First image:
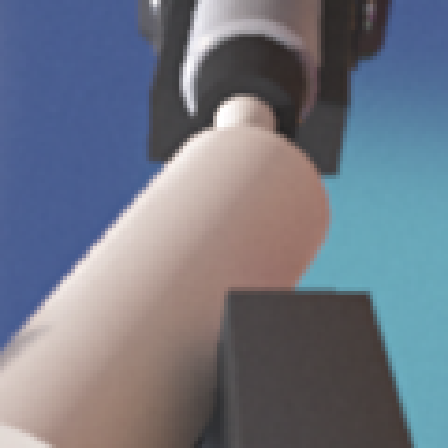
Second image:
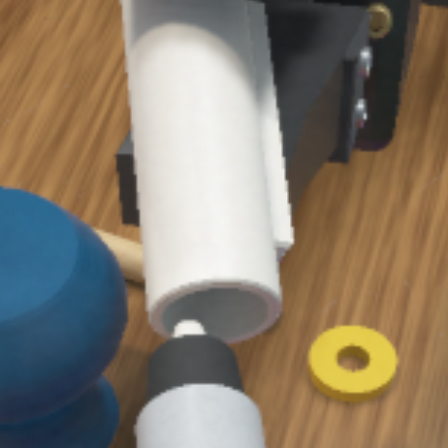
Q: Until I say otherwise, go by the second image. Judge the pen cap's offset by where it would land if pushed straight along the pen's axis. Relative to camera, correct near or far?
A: Near

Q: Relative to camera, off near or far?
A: Far

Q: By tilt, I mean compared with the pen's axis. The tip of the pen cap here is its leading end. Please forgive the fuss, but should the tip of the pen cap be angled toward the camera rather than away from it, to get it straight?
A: Yes

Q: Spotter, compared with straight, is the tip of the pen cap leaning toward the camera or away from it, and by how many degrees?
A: Away from the camera, 17°

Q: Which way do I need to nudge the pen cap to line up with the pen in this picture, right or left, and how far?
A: Left, 3 mm
